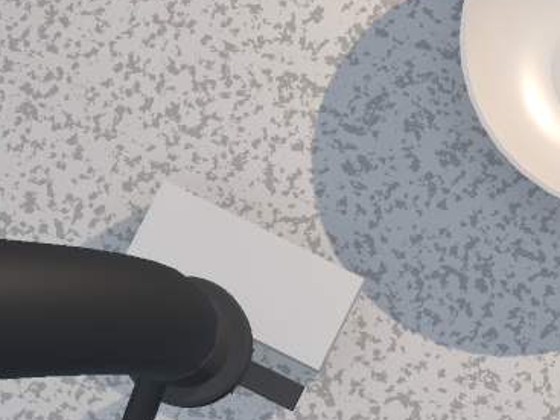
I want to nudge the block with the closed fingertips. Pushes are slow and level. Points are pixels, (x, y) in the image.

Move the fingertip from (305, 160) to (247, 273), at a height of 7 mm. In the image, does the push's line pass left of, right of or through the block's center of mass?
Through it

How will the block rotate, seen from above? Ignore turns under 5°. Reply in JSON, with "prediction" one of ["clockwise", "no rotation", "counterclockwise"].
{"prediction": "no rotation"}
